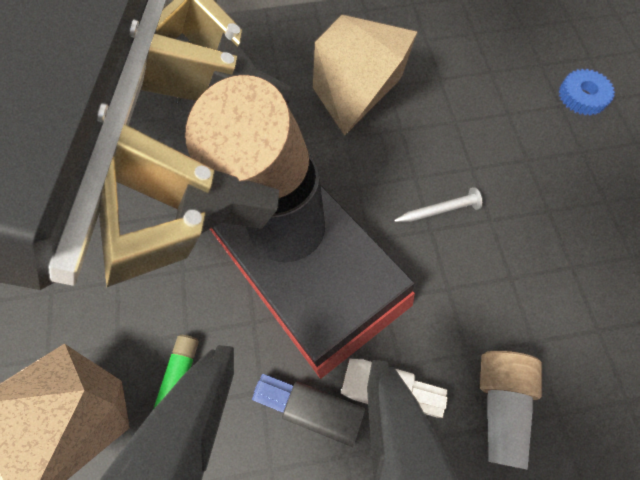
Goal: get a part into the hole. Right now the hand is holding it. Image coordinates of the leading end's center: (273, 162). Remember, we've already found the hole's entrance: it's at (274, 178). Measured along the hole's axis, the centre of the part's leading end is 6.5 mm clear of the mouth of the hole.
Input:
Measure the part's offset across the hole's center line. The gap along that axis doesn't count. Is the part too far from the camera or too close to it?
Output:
Too far from the camera, by 2.3 mm.
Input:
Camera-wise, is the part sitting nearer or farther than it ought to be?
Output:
farther
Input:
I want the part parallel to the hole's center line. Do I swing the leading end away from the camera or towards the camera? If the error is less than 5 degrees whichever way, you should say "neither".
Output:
Towards
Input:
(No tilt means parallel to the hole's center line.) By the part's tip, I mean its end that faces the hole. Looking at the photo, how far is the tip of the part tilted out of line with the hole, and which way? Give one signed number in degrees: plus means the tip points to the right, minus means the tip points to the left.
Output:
14°
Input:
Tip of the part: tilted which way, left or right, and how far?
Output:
14° to the right
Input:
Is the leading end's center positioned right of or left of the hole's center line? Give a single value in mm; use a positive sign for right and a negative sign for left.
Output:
1.1
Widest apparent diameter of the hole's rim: 84 px
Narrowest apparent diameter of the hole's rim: 67 px
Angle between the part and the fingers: 53 degrees
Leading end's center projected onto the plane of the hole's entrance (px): (275, 172)
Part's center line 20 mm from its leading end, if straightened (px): (263, 127)
